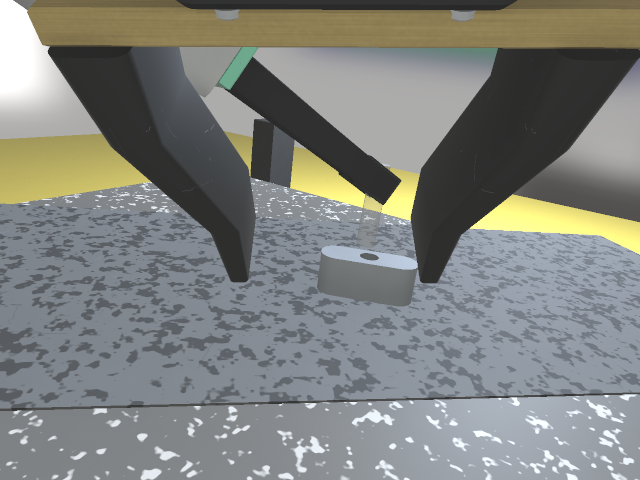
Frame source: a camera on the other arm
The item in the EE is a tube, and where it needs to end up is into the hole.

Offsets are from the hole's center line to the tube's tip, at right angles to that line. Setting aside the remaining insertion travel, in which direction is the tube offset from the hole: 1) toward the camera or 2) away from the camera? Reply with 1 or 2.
1

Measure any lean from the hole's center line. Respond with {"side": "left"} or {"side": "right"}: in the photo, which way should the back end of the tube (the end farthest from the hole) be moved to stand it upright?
{"side": "left"}

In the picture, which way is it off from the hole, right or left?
left

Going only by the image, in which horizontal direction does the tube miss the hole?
Leftward
